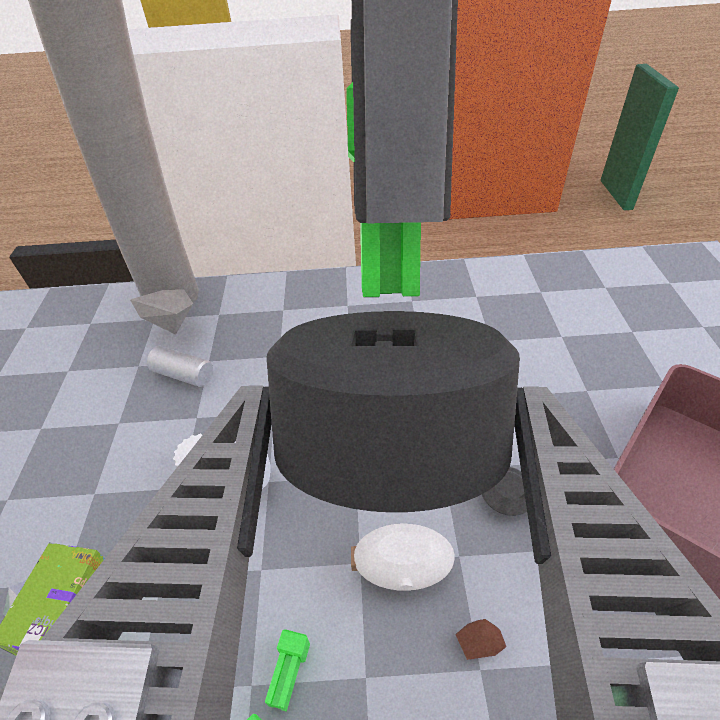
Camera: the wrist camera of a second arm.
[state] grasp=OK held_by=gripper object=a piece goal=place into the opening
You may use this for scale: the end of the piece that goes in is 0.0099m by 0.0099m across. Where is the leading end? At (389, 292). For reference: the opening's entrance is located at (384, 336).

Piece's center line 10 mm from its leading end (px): (389, 236)
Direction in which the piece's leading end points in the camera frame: [0.02, 0.95, 0.31]
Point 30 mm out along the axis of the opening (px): (383, 152)
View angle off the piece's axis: 79 degrees
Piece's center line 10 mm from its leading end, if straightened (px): (389, 236)
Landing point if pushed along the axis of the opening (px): (389, 327)
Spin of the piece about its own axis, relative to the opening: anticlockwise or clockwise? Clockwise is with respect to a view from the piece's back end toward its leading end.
Anticlockwise
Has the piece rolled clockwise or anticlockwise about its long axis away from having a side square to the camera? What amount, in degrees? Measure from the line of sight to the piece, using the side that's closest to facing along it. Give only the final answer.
4 degrees anticlockwise
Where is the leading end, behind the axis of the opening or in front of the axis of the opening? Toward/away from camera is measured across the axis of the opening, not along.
Behind
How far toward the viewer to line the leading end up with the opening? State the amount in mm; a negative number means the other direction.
7
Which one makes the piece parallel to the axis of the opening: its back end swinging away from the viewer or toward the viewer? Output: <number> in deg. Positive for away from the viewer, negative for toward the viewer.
0
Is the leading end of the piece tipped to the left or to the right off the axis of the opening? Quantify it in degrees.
0 degrees
